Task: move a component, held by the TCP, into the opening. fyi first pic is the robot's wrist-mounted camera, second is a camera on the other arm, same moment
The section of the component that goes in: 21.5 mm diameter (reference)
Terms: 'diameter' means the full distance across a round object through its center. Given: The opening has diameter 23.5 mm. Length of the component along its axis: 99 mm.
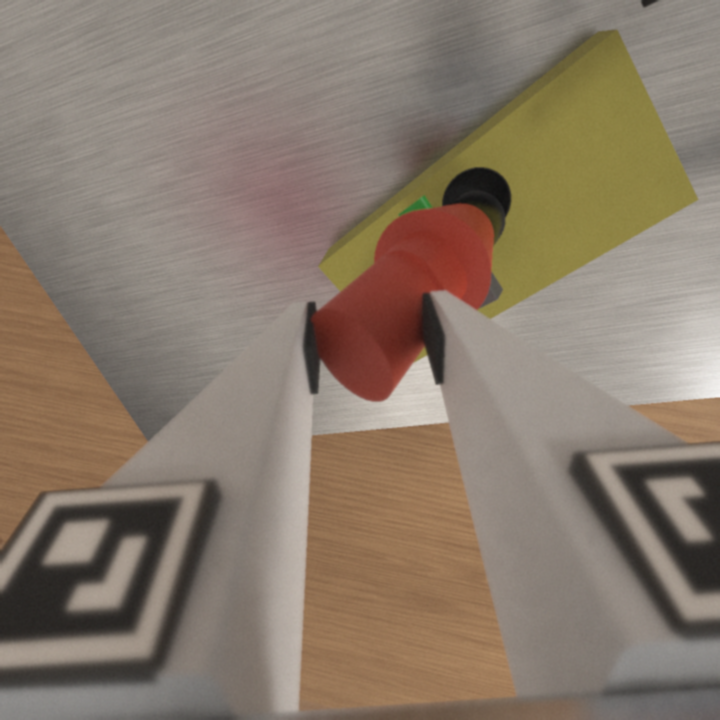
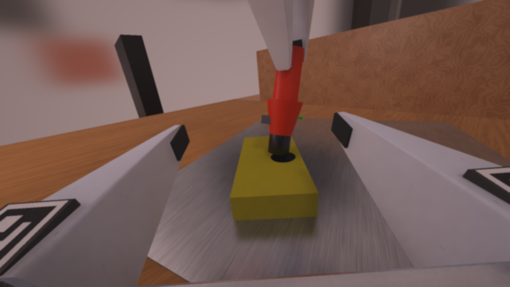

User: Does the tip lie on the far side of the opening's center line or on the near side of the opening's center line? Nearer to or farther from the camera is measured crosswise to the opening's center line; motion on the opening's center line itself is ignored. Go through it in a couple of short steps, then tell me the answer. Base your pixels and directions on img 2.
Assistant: Img 2: tip at [278, 152], opening at [283, 156]
Img 1: tip at [476, 220], opening at [476, 202]
Let g be the gap along the axis, d the offset away from img 2's camera, and s the offset to the right in img 2
s ≈ -4.7 mm
In img 2 it looks 4.0 mm out along the axis: 0.89 g + 0.45 d + 0.01 s = 4.0
In img 1 it looks -1.0 mm across the axis (right is positive): -0.95 d - 0.32 s = -1.0
Solving: g = 3.2 mm, d = 2.6 mm
=> far side

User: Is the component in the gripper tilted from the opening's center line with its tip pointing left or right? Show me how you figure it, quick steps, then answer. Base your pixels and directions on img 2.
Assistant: Tip at [278, 152]
50 mm back along its center line: [284, 102]
If it were straight, that would be at [275, 102]
The difference has a component of 9.1 px right
At about 1.09 px/mm, that's 9.1 / 1.09 = 8.3 mm
Its rear end leans asin(8.3 / 50) = 10° that way, so its tip points left
=> left

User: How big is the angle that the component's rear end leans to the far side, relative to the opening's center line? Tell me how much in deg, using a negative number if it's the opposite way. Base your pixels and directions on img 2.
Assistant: 15
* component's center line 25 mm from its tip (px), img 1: [455, 242]
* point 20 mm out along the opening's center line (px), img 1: [478, 219]
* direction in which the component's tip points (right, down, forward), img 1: [0.45, -0.51, 0.73]
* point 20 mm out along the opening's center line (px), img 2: [282, 137]
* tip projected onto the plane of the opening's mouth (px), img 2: [278, 155]
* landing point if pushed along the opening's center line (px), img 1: [475, 217]
